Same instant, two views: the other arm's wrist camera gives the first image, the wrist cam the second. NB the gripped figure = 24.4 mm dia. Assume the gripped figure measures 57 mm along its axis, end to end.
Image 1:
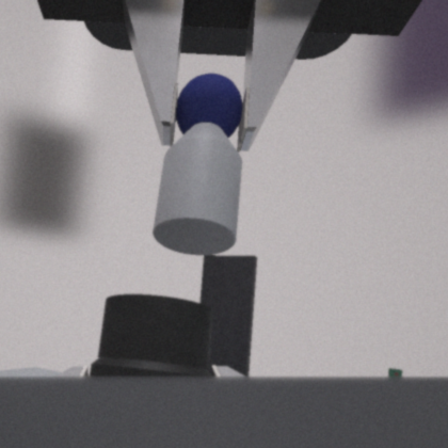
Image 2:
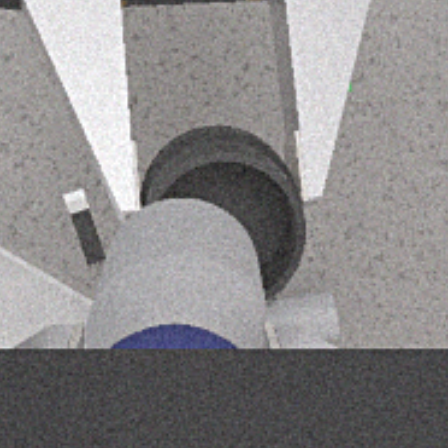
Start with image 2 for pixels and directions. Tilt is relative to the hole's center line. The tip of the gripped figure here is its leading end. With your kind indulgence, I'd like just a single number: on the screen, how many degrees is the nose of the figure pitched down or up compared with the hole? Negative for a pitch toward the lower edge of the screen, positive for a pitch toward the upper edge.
+4°

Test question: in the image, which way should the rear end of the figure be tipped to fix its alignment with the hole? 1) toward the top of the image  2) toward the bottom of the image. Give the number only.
1

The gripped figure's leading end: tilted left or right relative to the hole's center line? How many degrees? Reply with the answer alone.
Right, 2°

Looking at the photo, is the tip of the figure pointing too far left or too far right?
It's pointing too far right.

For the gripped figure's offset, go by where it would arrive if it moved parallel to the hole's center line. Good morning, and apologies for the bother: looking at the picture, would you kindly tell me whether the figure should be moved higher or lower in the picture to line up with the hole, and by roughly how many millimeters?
Higher, by 0.8 mm

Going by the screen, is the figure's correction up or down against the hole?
The correction is up on the screen.
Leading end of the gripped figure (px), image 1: [193, 239]
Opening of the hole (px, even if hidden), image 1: [158, 306]
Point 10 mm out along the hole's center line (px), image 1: [162, 272]
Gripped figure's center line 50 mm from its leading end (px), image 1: [209, 102]
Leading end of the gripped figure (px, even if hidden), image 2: [181, 271]
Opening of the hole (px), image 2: [224, 233]
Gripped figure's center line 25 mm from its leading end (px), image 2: [178, 340]
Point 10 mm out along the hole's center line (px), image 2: [227, 248]
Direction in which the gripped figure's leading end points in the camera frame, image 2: [0.02, -0.22, 0.97]
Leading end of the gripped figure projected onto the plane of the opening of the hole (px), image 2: [180, 238]
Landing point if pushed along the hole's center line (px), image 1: [187, 309]
